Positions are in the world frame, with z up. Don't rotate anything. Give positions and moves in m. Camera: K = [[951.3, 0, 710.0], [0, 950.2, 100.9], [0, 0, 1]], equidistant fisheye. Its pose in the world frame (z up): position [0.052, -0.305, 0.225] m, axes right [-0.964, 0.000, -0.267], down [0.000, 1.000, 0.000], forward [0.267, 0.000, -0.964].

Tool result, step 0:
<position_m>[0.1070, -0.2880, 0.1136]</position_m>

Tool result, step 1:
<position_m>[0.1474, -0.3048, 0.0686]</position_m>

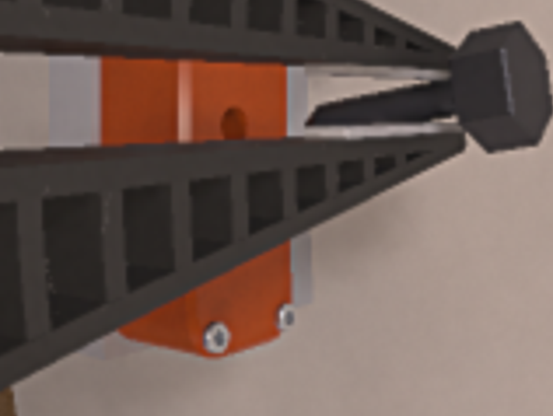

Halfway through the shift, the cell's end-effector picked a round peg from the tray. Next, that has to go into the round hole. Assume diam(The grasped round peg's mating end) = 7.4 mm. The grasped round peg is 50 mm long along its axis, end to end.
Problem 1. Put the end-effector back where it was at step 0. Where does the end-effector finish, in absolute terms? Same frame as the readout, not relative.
[0.1070, -0.2880, 0.1136]
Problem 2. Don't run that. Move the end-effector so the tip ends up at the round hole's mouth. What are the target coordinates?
[0.1679, -0.3045, 0.0685]
